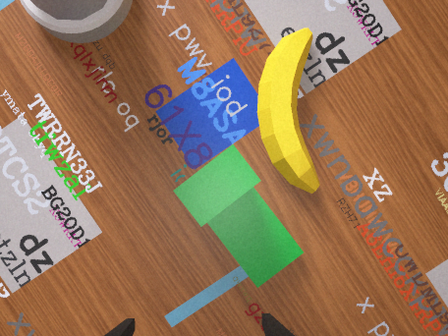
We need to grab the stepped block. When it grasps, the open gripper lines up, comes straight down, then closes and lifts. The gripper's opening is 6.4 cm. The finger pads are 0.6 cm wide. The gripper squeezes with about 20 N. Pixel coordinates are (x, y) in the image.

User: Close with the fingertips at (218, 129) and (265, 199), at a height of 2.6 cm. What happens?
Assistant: It's held firmly, and lifts cleanly.
